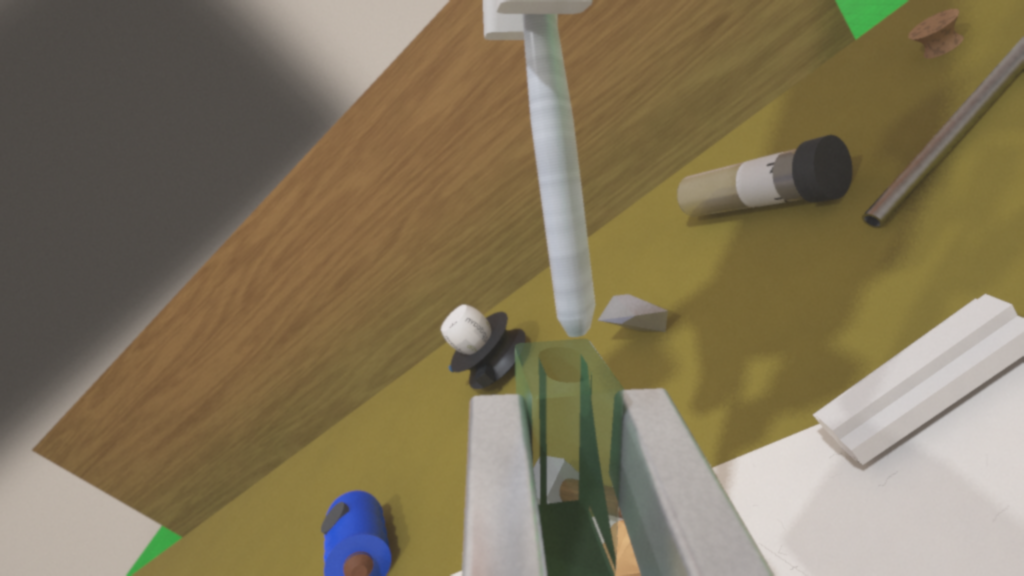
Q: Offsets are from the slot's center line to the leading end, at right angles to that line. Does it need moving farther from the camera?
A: No.

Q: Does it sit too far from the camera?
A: Yes.

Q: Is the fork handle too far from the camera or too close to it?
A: Too far from the camera, by 13.8 mm.

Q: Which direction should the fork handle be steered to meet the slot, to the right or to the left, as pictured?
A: It should be steered to the left.

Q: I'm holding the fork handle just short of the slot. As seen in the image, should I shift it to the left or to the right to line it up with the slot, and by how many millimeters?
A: To the left, 2.7 mm

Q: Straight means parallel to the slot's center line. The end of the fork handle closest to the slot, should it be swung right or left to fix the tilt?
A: It should be swung left.

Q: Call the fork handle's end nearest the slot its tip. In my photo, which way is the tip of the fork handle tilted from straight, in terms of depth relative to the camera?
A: Toward the camera
